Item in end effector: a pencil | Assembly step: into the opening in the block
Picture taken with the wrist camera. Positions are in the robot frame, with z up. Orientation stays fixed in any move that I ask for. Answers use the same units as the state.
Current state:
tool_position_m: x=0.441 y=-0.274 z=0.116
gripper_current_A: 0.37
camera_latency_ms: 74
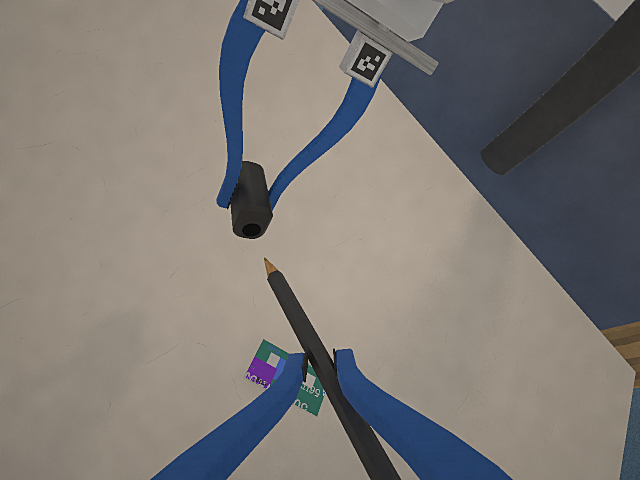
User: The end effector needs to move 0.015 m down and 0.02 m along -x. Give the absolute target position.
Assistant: x=0.421 y=-0.274 z=0.101
